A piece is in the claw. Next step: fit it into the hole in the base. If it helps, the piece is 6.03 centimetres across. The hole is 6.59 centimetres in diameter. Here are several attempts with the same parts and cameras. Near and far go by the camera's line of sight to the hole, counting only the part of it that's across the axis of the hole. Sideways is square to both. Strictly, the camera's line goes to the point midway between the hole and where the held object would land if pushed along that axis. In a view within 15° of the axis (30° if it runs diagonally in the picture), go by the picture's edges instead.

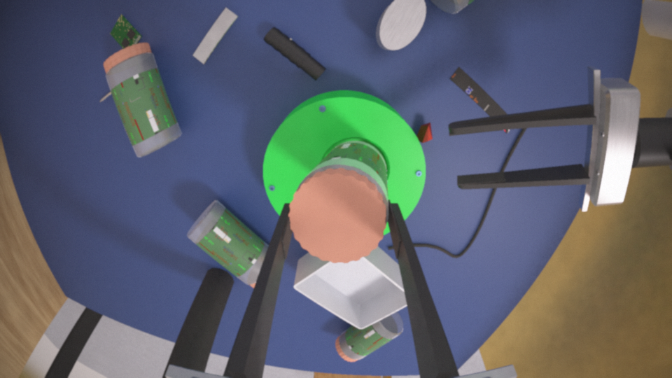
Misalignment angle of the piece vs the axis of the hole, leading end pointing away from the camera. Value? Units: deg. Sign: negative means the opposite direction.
+11
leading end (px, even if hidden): [355, 171]
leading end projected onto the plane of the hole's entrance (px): [354, 168]
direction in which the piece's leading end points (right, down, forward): [0.14, -0.32, 0.94]

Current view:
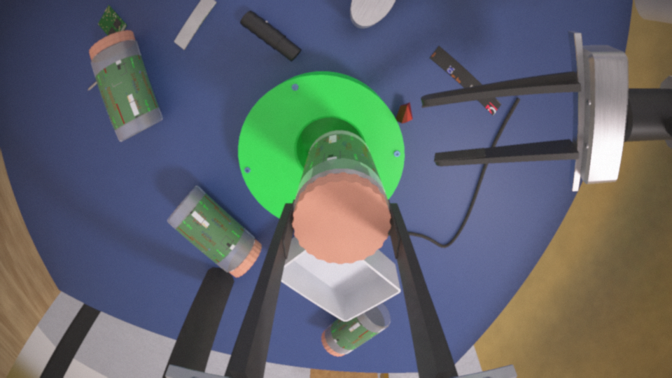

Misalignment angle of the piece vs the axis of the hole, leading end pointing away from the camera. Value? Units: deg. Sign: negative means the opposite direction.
+4
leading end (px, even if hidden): [339, 160]
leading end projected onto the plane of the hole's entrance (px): [339, 158]
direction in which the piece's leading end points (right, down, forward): [-0.02, -0.43, 0.90]

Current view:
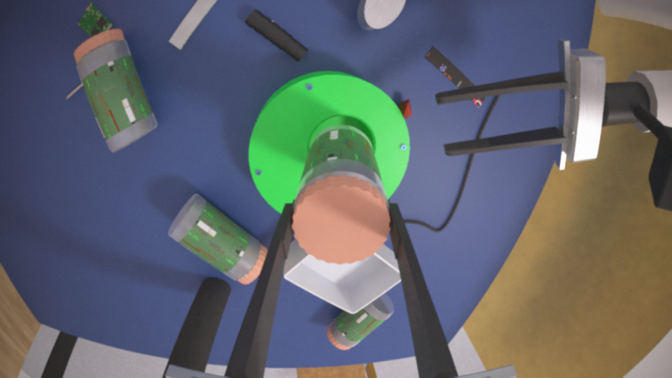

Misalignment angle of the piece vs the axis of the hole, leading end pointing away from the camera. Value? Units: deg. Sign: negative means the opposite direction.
+5
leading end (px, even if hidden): [341, 155]
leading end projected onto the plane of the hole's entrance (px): [338, 149]
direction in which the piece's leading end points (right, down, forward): [0.00, -0.49, 0.87]

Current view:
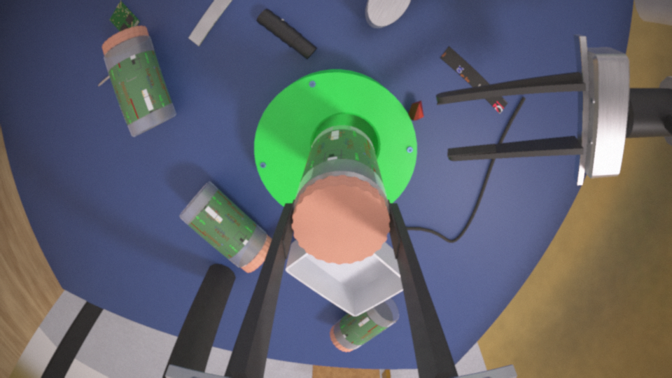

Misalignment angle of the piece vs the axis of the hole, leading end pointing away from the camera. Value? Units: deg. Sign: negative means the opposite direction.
0
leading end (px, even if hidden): [342, 155]
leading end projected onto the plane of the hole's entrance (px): [342, 150]
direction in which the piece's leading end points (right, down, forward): [0.01, -0.49, 0.87]

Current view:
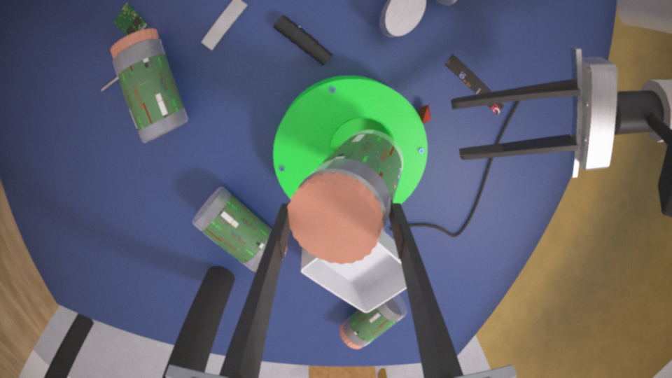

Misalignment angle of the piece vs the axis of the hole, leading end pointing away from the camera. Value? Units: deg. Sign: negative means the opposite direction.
+11
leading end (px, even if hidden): [371, 160]
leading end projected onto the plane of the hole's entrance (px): [366, 149]
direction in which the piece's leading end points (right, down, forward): [0.30, -0.43, 0.85]

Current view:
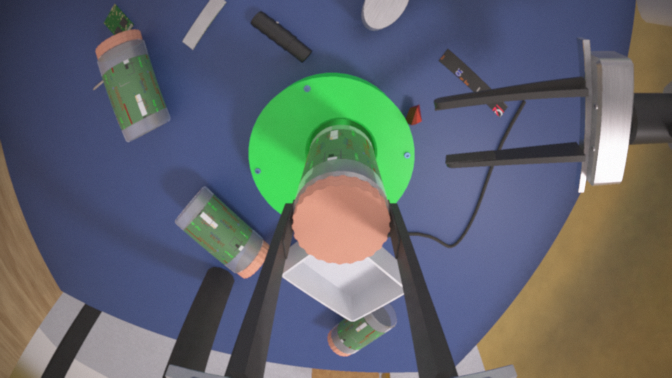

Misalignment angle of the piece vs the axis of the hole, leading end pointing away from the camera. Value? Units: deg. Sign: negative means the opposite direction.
0
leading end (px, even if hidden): [341, 155]
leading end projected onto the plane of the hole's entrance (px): [341, 152]
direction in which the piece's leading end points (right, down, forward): [0.00, -0.49, 0.87]

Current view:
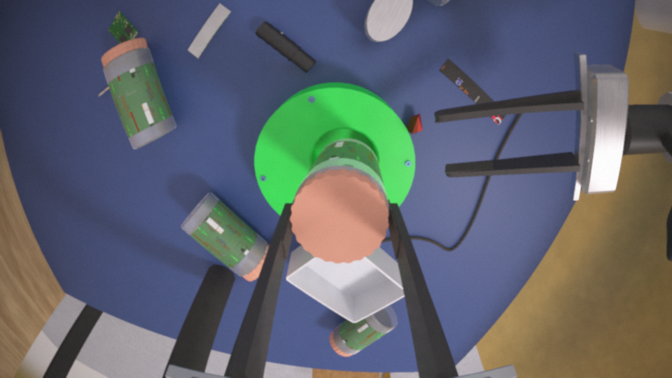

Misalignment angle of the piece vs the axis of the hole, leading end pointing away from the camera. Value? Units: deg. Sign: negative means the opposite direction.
+9
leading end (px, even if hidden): [347, 169]
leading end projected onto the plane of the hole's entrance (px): [347, 163]
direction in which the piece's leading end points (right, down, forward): [0.06, -0.35, 0.94]

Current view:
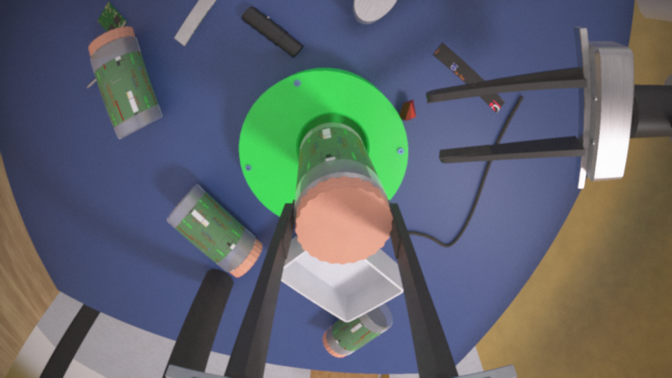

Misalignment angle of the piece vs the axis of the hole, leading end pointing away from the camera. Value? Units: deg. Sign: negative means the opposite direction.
-1
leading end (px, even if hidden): [331, 152]
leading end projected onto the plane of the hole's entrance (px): [331, 151]
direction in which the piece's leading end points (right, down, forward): [-0.09, -0.51, 0.85]
